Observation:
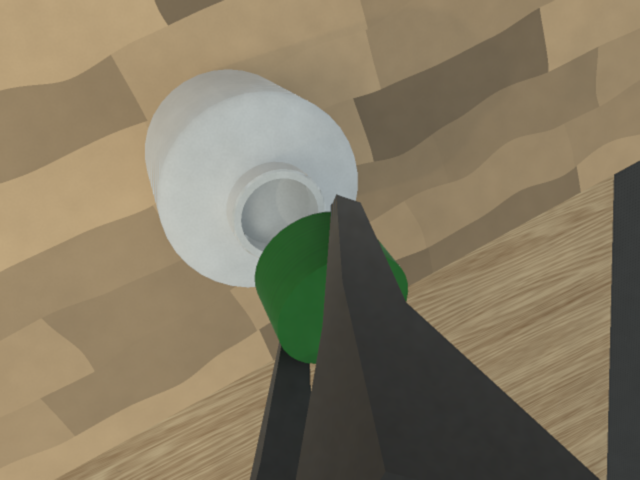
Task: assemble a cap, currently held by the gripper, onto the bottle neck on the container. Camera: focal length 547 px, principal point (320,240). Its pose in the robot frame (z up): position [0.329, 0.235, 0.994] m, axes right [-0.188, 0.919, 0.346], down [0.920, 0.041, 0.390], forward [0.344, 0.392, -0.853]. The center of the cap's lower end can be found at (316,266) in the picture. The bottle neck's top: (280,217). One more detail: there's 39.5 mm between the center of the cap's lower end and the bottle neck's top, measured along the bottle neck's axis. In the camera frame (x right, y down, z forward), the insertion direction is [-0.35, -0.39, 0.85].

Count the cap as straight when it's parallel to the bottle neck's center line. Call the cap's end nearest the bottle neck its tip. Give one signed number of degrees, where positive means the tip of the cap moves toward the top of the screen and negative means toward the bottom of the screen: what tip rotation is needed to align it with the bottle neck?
-11
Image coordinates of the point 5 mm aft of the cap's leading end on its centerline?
(322,275)
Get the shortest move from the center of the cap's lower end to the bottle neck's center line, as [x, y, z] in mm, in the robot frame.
[-1.6, -0.3, 0.0]
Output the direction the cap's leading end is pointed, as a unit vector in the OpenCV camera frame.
[-0.37, -0.55, 0.75]
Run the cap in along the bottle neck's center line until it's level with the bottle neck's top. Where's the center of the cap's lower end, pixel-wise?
(280,220)
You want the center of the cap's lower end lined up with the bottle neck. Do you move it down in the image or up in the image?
up
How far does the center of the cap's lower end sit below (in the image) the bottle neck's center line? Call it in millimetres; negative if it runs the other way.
2
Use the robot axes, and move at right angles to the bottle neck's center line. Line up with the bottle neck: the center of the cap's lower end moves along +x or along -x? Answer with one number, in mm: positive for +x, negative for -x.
-2
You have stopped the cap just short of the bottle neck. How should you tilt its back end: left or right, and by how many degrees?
Left, 2°
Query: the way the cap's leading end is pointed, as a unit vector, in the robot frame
[-0.18, -0.07, -0.98]
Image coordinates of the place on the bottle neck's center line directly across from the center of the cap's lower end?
(316,261)
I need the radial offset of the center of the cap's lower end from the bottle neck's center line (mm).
2 mm
